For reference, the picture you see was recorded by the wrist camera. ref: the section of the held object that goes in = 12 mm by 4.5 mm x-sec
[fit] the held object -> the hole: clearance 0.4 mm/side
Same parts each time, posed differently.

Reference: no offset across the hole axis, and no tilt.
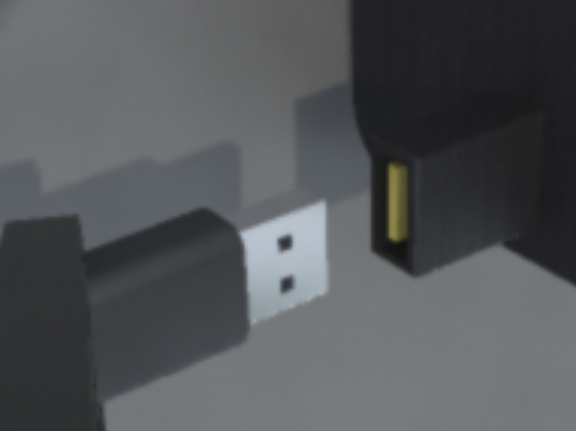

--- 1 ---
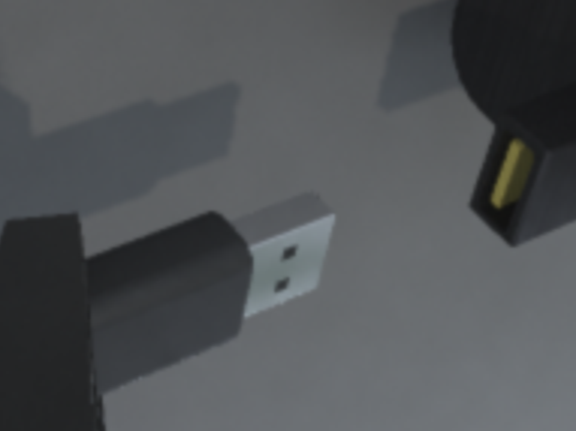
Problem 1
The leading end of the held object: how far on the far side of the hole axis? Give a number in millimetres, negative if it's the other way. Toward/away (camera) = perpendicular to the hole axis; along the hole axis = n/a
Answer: 1.5
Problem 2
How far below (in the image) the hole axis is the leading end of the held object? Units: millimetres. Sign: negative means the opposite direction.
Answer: -2.0
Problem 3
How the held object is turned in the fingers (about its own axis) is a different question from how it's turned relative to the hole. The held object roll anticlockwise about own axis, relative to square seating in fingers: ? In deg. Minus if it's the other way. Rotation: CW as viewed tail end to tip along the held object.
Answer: -19
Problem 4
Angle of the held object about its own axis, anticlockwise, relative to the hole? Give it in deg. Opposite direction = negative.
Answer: 0

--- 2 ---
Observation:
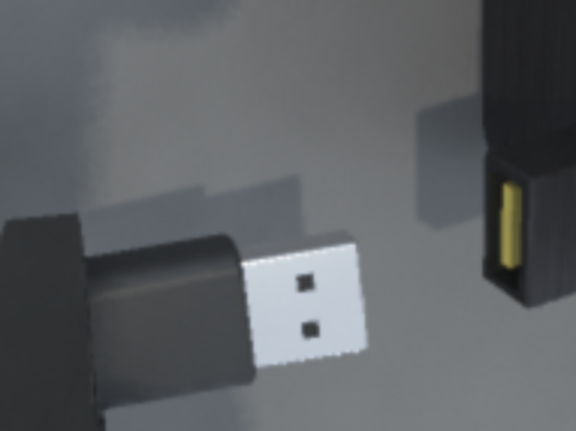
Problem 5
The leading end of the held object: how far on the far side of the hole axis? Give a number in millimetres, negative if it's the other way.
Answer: 1.3
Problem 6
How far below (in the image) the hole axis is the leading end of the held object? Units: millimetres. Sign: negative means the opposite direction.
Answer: 0.9
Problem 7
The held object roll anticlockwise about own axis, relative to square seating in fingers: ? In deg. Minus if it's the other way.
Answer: 10
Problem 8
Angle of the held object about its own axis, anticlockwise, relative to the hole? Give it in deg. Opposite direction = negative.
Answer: 9

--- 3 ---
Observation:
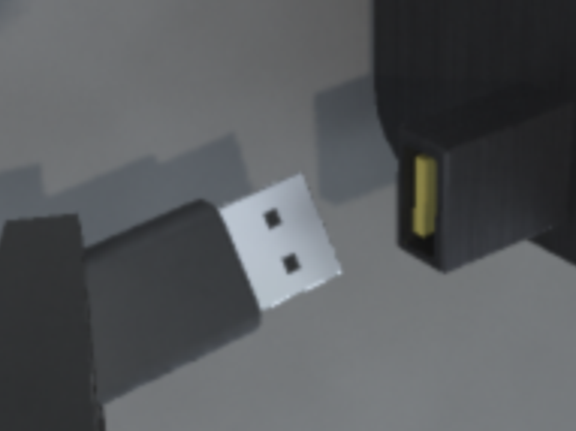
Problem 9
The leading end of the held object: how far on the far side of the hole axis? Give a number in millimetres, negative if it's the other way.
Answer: 3.2
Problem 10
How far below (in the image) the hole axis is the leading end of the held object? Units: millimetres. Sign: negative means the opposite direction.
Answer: -2.1
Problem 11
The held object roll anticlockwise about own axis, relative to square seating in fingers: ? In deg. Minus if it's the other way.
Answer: 31
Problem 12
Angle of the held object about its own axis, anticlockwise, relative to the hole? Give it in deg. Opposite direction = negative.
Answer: 31

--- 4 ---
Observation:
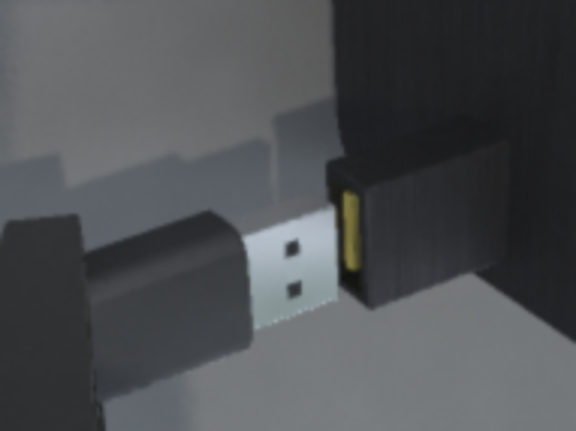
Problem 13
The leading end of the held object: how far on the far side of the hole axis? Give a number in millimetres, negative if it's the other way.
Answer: -0.1
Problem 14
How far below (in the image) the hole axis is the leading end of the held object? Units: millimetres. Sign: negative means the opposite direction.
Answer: 0.0
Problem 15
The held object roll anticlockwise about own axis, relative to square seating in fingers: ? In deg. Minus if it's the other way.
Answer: 0
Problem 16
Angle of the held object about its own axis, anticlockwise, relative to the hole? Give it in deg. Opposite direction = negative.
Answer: 0

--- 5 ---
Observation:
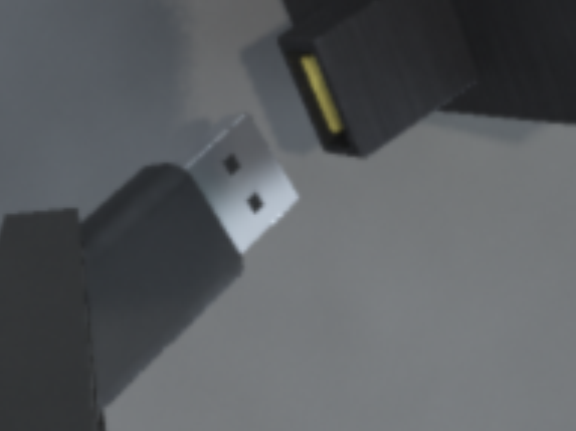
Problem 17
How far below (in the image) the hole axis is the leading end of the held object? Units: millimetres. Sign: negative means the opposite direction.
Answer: 1.9
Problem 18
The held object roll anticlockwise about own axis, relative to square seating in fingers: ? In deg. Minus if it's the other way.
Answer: 24
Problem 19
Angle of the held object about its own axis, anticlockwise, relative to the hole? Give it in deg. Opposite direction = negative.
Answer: 6

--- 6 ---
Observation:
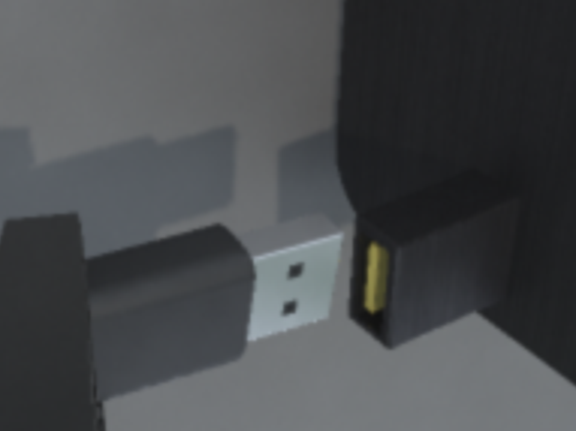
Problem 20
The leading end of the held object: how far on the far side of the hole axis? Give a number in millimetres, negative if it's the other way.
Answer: -10.1
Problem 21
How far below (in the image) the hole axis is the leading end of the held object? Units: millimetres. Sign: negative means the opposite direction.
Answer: -4.0
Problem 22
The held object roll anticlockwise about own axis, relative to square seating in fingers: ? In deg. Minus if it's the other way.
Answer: -11
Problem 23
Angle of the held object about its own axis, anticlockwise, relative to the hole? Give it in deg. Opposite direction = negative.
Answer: -4
